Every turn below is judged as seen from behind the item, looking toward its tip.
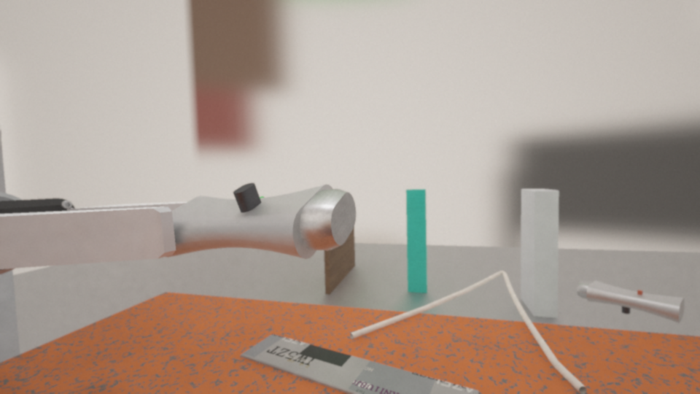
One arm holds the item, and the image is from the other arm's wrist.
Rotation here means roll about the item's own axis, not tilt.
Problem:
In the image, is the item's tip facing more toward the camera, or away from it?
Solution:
toward
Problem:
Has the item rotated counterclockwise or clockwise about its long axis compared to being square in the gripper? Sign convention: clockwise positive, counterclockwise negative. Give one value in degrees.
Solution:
21.8
